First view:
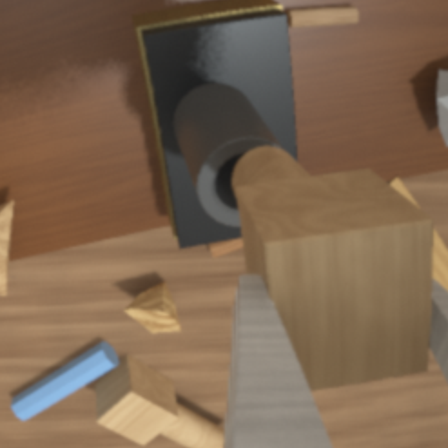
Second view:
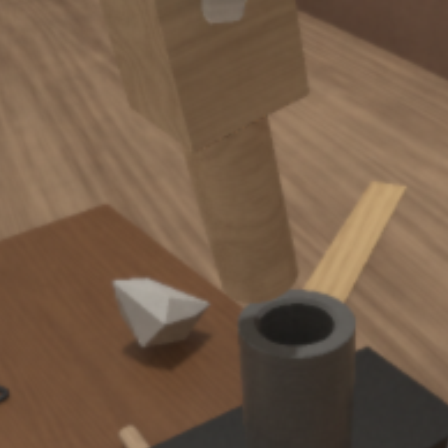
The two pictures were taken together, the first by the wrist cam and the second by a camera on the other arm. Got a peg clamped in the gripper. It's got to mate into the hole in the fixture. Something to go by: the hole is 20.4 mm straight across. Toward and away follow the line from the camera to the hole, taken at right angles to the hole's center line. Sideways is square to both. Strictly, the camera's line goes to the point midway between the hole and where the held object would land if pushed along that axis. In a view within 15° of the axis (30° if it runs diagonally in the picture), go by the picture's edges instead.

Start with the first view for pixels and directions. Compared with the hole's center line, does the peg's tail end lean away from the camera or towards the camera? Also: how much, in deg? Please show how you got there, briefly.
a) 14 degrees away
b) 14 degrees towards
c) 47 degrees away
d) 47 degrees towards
Tip at [266, 180]
50 mm back along its center line: [307, 239]
If it were straight, that would be at [321, 283]
The difference has a component of 41.7 px towards the camera
At about 3.52 px/mm, that's 41.7 / 3.52 = 11.8 mm
Its tail end leans asin(11.8 / 50) = 14° that way, so its tip points away from the camera
Answer: b
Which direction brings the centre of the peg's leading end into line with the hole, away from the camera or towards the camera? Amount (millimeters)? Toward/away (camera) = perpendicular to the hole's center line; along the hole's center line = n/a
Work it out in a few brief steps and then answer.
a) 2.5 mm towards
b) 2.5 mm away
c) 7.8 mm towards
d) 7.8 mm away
The first view: tip at [266, 180], hole at [246, 184]
The second view: tip at [259, 275], hole at [296, 320]
Let g be the gap along the axis, d the offset away from the first view's camera, and s the offset to the right in the first view
s ≈ 5.9 mm
In the first view it looks 1.6 mm out along the axis: 0.51 g + 0.86 d - 0.02 s = 1.6
In the second view it looks 11.6 mm out along the axis: 0.82 g + 0.48 d + 0.31 s = 11.6
Solving: g = 16.5 mm, d = -7.8 mm
Answer: d
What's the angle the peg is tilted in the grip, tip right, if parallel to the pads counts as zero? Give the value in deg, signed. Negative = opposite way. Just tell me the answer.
6
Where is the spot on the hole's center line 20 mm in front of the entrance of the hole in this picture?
[262, 216]
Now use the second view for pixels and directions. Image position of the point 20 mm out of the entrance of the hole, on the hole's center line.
[296, 256]
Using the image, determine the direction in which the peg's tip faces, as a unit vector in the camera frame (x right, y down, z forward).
[0.08, 0.71, 0.70]
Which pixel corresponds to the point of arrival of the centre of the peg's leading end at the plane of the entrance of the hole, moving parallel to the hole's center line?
[261, 328]
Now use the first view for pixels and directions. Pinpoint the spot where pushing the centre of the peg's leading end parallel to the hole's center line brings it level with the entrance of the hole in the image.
[252, 156]
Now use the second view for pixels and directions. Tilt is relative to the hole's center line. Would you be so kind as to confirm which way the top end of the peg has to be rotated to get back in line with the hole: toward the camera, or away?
Away
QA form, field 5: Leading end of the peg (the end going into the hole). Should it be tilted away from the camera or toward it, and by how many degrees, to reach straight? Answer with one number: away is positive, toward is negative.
-10°
